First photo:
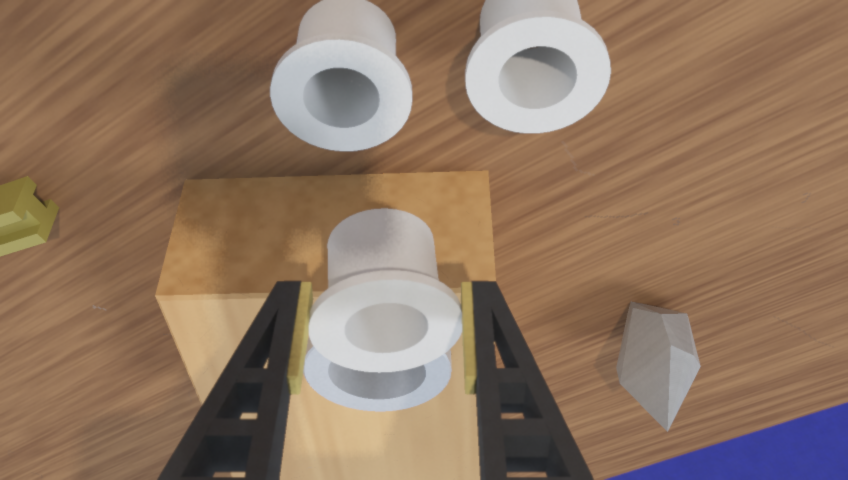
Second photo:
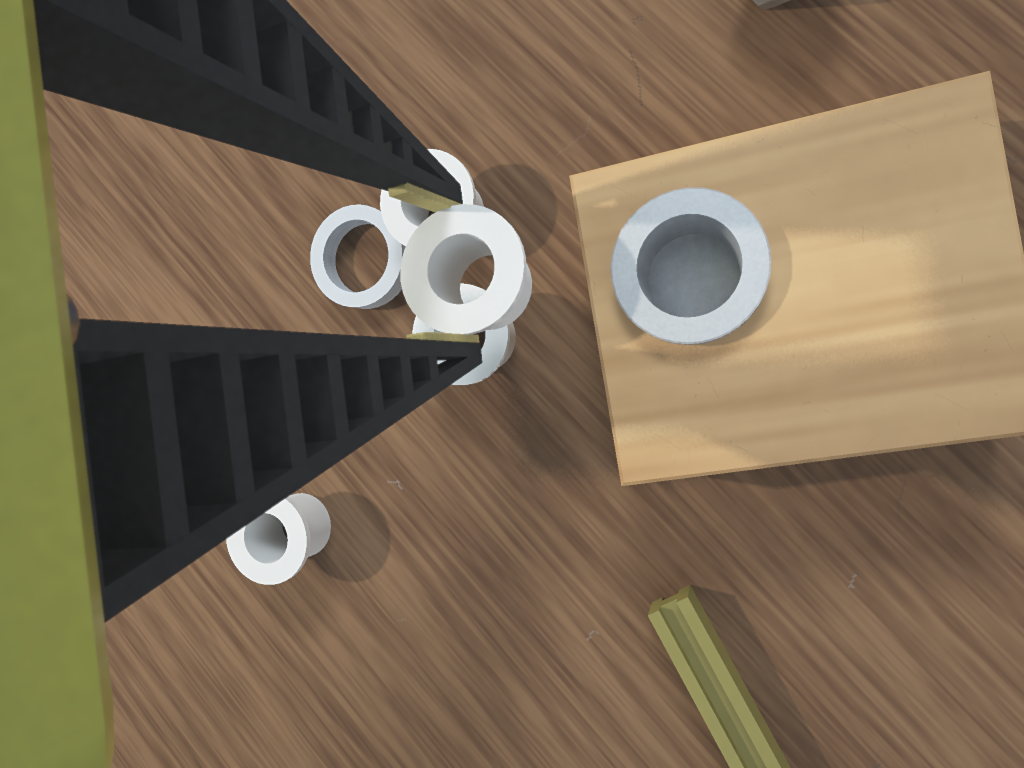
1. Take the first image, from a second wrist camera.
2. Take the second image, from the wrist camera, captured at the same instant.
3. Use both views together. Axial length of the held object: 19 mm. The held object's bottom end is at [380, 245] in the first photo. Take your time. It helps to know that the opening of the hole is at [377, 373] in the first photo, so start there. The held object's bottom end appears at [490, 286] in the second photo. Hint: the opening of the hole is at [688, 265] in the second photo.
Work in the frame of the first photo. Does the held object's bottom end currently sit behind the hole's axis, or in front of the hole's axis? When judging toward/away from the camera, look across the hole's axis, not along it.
In front

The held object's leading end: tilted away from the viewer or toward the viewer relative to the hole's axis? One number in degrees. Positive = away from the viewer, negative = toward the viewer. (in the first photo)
0

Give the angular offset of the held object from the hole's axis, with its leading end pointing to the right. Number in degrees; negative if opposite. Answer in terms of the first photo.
-5

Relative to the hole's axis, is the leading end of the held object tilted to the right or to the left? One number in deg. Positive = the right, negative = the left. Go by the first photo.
-5
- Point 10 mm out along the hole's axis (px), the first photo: [375, 411]
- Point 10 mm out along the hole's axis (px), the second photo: [685, 259]
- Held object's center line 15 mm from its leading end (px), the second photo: [467, 273]
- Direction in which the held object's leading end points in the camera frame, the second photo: [0.28, 0.06, 0.96]
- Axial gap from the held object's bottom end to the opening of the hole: 1 mm
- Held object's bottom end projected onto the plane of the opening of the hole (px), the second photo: [491, 287]
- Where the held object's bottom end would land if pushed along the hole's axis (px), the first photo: [381, 241]
